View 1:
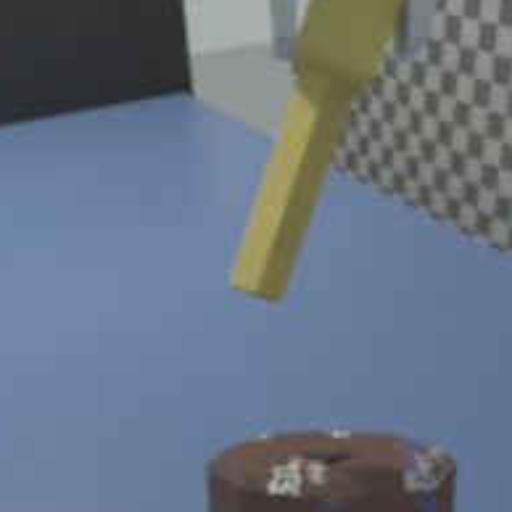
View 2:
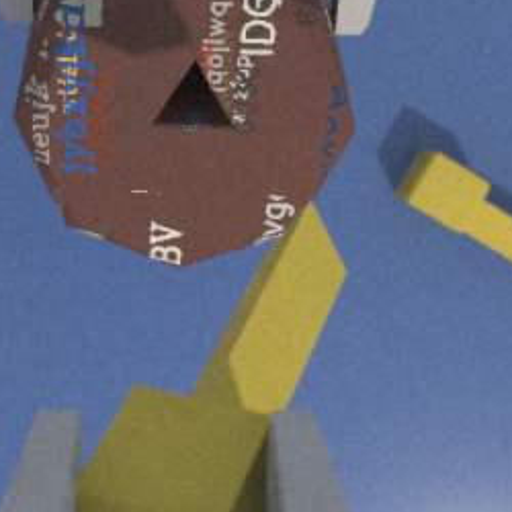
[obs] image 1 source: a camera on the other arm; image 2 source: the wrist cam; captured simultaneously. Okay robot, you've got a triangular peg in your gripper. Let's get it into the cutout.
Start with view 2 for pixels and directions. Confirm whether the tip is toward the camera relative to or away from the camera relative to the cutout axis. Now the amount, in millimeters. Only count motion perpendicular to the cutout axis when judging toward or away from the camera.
Away, 3.8 mm
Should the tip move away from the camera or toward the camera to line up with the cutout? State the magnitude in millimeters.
Toward, 3.8 mm
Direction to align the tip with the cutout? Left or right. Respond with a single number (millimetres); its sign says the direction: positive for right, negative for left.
-12.6
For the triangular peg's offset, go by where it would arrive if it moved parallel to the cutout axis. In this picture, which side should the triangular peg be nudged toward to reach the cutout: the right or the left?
It should be nudged toward the left.
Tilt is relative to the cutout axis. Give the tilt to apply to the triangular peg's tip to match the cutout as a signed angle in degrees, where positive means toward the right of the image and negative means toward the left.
-20°
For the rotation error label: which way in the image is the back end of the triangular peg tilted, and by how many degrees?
Left, 20°
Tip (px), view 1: (254, 295)
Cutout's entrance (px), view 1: (328, 457)
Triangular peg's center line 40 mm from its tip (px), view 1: (335, 59)
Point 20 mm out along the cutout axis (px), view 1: (330, 343)
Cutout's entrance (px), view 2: (193, 104)
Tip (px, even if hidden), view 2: (308, 240)
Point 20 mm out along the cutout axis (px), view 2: (194, 185)
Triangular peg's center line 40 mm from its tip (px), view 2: (194, 468)
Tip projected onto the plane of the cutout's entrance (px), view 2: (292, 121)
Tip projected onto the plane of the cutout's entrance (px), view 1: (255, 454)
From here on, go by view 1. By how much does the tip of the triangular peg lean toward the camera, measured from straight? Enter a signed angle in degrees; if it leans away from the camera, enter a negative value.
2°
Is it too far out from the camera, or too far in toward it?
Too far out from the camera, 1.8 mm.
